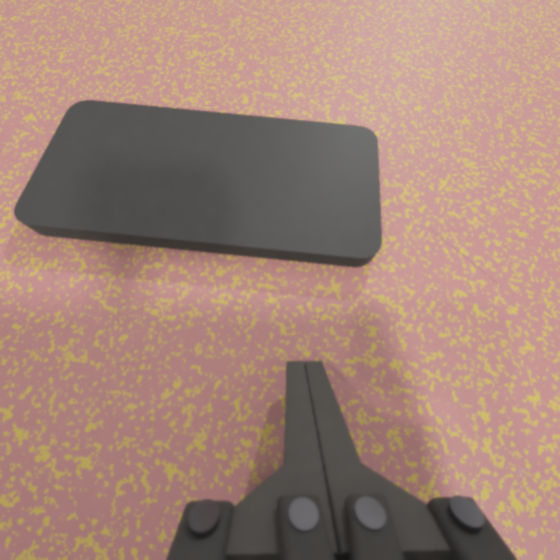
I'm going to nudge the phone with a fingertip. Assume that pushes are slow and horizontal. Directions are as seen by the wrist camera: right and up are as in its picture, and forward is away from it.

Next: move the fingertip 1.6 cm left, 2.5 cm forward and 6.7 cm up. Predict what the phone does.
It slides, and turns counterclockwise by about 15° (seen from above).

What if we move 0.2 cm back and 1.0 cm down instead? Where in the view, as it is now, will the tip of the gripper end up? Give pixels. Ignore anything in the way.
(304, 409)

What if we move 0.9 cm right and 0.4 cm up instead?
(332, 364)
